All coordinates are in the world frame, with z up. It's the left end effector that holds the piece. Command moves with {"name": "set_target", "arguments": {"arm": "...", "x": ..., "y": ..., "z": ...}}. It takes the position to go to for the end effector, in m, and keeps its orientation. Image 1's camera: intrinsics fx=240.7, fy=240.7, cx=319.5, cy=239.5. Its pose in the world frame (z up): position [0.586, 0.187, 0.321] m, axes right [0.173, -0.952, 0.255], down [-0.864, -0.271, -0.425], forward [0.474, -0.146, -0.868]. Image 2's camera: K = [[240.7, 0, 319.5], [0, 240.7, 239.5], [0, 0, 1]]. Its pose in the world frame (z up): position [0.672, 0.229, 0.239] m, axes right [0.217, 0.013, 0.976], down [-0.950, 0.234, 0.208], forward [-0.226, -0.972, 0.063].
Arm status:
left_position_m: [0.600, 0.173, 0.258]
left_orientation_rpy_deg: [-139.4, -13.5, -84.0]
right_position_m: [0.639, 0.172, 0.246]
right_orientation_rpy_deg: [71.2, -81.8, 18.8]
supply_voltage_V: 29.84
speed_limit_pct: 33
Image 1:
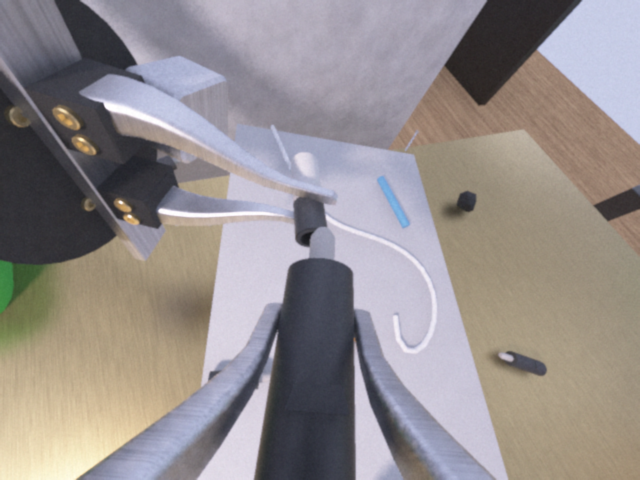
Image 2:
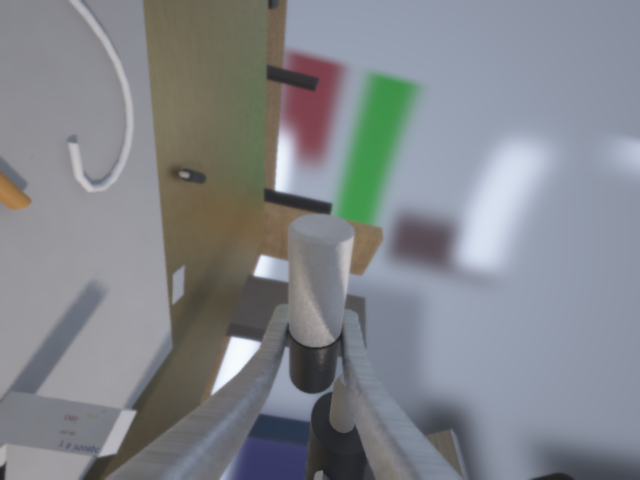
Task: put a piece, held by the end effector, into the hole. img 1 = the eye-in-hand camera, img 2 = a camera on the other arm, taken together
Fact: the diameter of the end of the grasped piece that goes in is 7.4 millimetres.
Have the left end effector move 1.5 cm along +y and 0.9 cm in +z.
{"name": "set_target", "arguments": {"arm": "left", "x": 0.600, "y": 0.188, "z": 0.267}}
